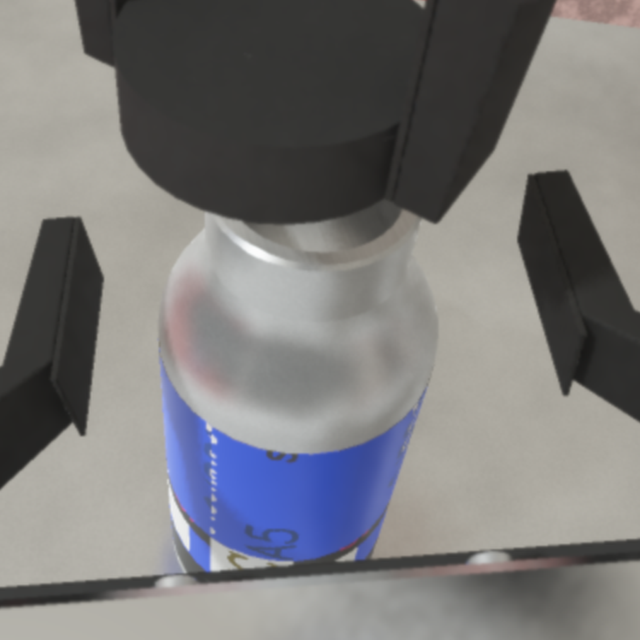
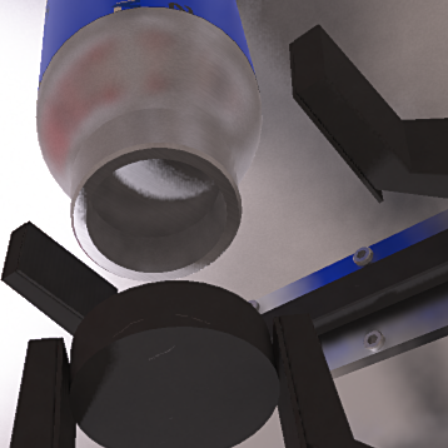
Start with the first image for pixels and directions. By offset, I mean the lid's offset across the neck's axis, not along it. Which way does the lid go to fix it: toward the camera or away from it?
Away from the camera, 12.6 mm.
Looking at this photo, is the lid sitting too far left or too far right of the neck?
It's sitting too far left.
